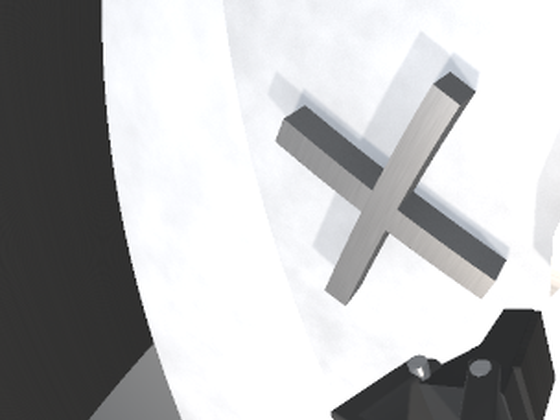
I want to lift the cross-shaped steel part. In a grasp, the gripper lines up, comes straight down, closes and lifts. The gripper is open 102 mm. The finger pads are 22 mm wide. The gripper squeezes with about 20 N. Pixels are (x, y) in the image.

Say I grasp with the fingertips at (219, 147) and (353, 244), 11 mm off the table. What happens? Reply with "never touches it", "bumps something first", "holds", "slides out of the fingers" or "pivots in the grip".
bumps something first
